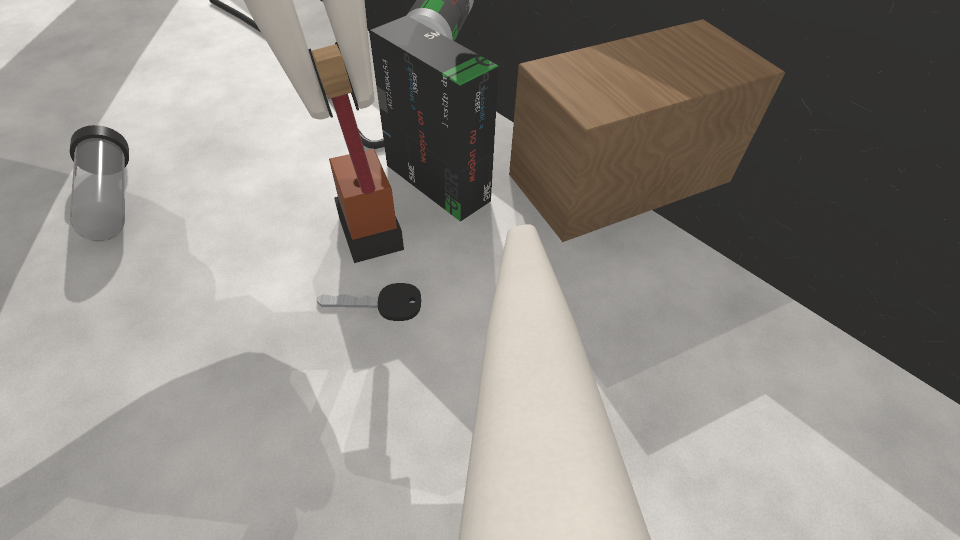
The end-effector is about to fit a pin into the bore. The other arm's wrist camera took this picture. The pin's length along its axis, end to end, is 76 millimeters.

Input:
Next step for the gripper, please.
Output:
Tilt the pin's top 5.6° to the right, pivoting on its bottom. Move the pin 2.9 mm to the left and 9.2 mm further from the camera. Then push it straight in.
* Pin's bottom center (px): (368, 189)
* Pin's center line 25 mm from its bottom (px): (356, 151)
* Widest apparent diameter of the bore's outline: 16 px
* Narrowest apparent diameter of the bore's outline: 10 px
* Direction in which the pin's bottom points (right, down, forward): [0.07, 0.62, 0.78]
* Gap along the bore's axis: 1.9 mm
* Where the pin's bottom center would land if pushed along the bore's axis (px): (369, 192)
